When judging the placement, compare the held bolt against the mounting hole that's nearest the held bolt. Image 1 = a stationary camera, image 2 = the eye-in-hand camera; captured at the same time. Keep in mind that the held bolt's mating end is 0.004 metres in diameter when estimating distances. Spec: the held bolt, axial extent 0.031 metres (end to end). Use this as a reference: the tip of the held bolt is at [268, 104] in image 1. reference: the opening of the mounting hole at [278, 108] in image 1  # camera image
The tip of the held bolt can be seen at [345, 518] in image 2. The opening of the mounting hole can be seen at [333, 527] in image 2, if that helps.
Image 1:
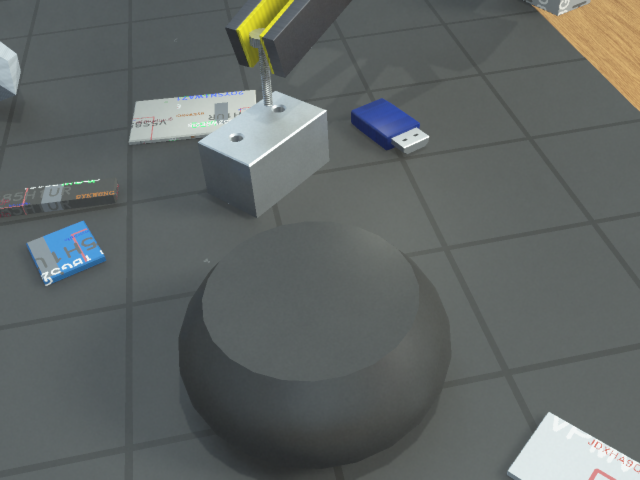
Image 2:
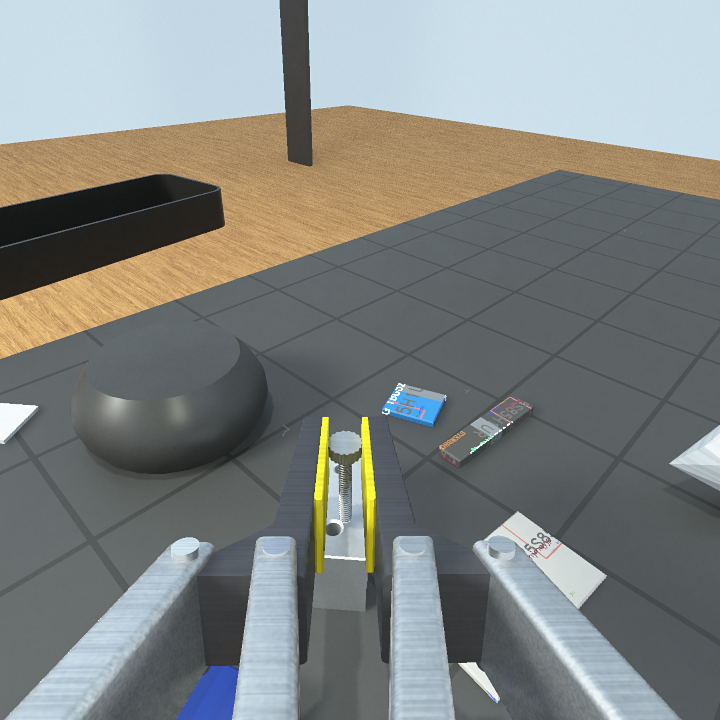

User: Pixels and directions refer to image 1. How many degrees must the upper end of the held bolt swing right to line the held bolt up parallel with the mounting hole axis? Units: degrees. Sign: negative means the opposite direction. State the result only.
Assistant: -0.8
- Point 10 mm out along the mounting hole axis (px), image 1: [276, 87]
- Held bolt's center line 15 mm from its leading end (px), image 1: [265, 71]
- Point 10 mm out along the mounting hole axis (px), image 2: [333, 505]
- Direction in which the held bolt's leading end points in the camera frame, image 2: [-0.01, 0.83, 0.56]
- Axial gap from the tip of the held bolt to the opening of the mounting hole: 0.18 cm
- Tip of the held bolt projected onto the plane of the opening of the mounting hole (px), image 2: [345, 522]
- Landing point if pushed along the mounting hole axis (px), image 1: [268, 108]
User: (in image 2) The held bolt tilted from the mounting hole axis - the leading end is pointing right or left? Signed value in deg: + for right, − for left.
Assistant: 0.4
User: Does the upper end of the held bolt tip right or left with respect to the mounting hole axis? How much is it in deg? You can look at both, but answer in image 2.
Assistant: 0.4° left
